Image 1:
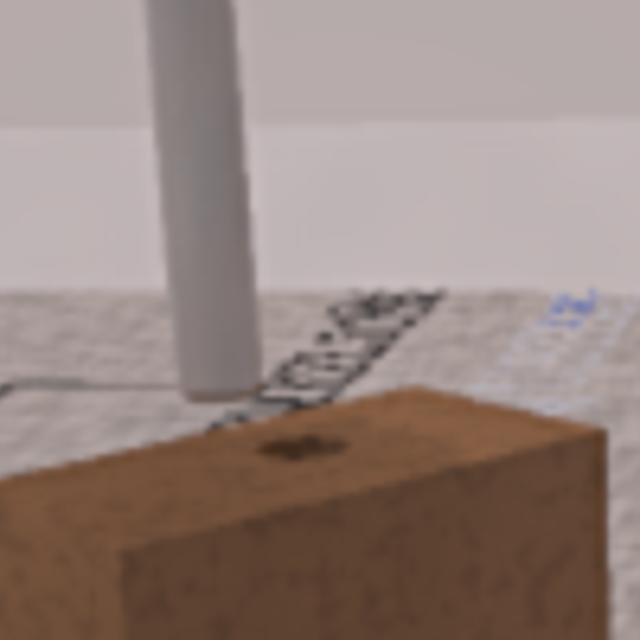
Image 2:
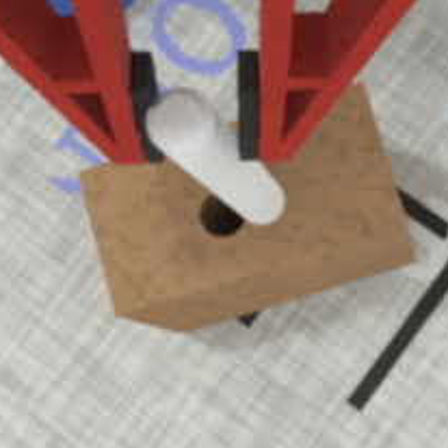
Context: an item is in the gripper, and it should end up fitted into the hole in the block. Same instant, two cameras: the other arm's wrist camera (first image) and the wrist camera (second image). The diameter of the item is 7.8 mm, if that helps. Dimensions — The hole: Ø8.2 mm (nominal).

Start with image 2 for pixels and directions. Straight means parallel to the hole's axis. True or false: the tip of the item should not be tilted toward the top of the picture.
True
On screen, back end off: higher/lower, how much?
Lower, 2°
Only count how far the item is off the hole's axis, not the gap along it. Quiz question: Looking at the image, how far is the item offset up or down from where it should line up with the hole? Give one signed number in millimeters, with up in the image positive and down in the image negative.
+0.9 mm
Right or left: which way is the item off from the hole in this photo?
It's off to the right.
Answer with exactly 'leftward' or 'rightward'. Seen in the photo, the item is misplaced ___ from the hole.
rightward
